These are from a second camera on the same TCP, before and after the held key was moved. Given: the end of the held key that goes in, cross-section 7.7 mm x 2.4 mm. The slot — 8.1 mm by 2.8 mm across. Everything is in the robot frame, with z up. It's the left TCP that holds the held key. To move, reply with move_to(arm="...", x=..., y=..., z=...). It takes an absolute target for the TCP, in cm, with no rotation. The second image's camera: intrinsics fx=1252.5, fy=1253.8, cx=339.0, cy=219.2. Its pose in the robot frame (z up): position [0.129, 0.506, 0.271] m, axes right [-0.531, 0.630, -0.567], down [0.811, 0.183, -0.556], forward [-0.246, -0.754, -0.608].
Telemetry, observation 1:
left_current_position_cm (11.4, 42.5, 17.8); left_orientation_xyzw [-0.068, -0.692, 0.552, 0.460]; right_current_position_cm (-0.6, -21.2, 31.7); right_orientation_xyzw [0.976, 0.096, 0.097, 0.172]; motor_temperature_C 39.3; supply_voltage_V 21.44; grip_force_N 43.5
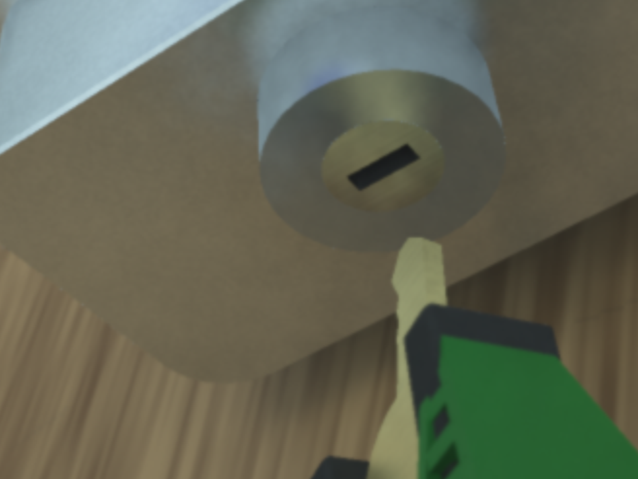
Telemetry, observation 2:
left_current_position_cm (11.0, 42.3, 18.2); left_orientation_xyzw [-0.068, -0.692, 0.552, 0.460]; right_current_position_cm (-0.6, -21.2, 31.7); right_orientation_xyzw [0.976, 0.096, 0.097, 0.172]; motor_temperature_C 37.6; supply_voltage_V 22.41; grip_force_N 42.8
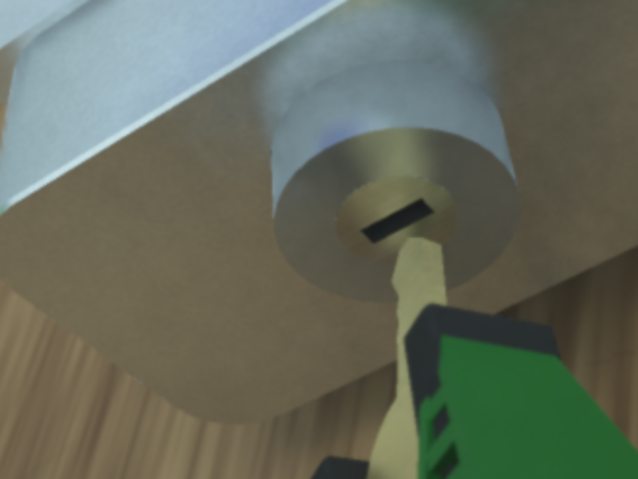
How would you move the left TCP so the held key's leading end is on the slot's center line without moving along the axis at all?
move_to(arm="left", x=11.0, y=42.3, z=18.6)
